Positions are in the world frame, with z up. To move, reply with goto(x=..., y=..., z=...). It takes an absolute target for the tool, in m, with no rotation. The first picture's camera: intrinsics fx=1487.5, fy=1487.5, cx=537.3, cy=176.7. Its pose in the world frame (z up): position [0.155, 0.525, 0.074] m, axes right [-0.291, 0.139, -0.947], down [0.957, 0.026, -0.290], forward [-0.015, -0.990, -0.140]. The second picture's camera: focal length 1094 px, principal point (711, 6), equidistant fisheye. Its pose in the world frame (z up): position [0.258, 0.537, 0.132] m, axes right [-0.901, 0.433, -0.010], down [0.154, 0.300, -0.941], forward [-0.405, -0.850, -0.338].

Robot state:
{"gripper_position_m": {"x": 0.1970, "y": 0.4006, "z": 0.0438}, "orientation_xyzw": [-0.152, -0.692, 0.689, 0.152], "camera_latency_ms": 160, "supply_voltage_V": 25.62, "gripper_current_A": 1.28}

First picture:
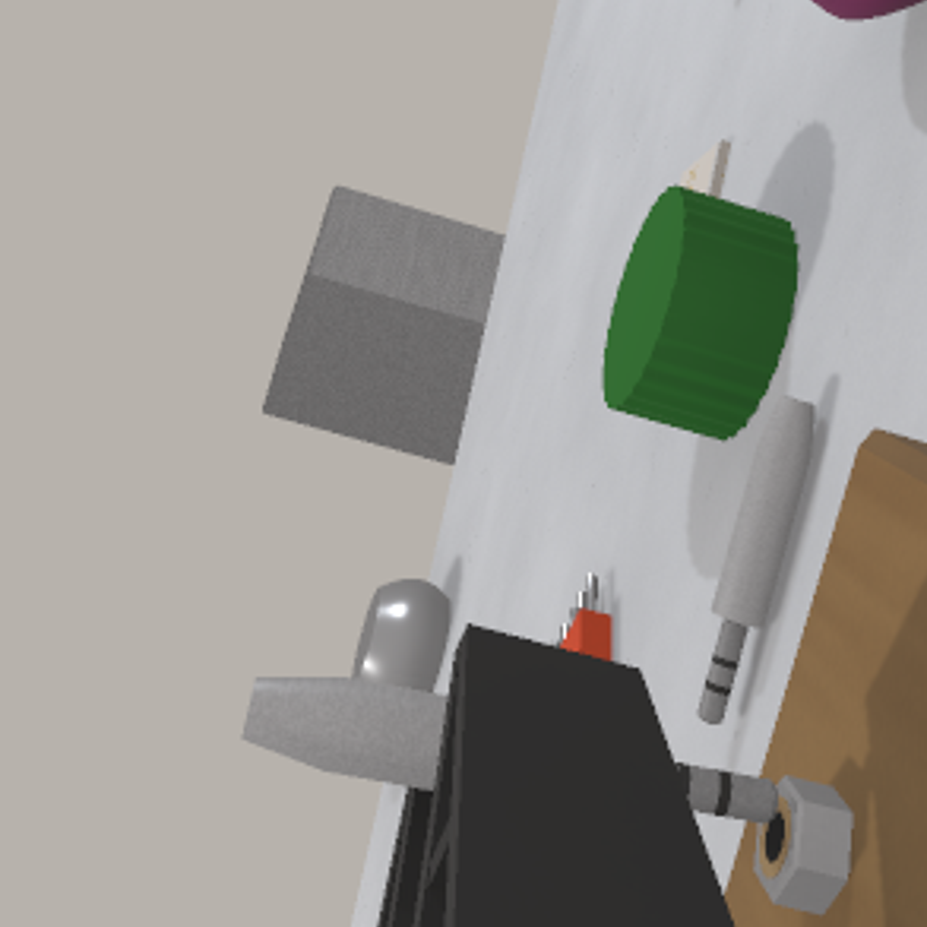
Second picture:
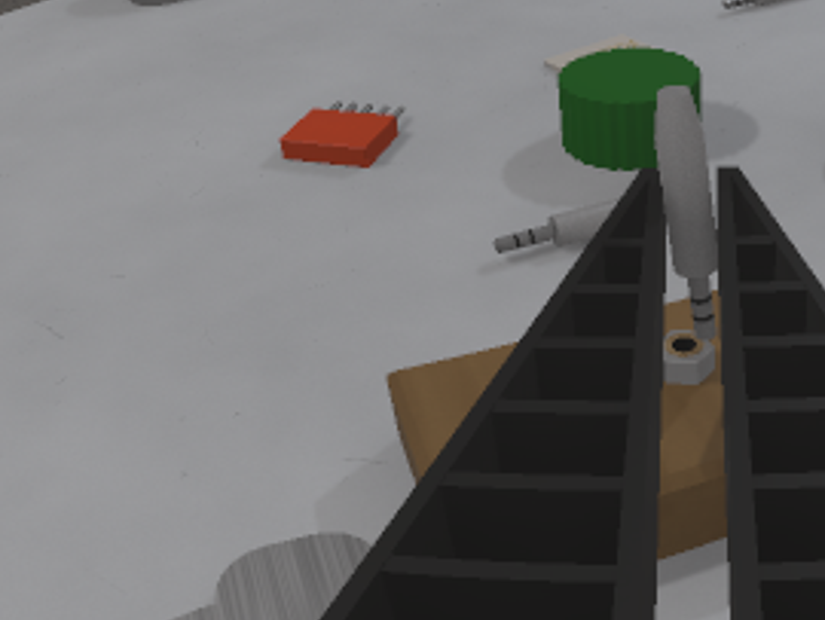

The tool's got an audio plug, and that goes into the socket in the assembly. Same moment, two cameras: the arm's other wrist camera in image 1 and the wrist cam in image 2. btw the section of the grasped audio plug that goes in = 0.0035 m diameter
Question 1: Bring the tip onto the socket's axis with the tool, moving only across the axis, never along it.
goto(x=0.2003, y=0.3991, z=0.0438)
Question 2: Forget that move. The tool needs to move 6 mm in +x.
goto(x=0.2030, y=0.4006, z=0.0438)
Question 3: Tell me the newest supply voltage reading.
25.62 V
